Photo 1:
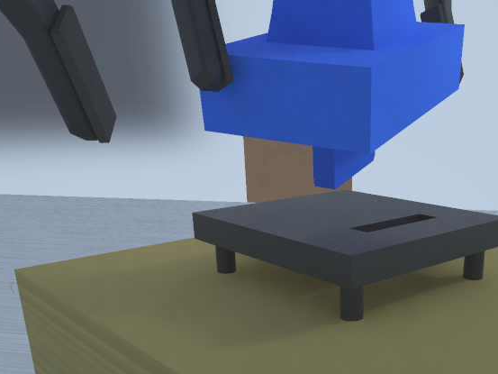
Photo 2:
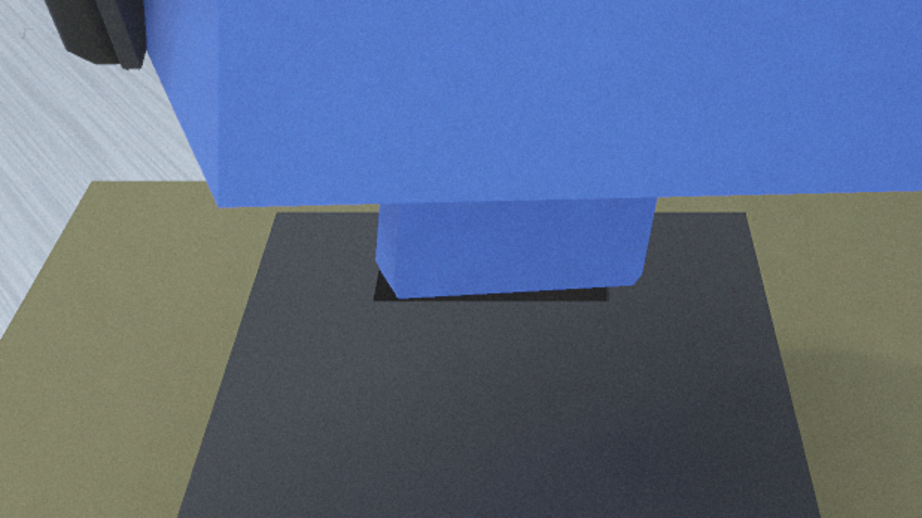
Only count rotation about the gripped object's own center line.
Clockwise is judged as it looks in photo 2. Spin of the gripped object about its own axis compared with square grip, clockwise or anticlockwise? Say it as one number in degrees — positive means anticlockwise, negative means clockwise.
23

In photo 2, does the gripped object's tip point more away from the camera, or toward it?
away
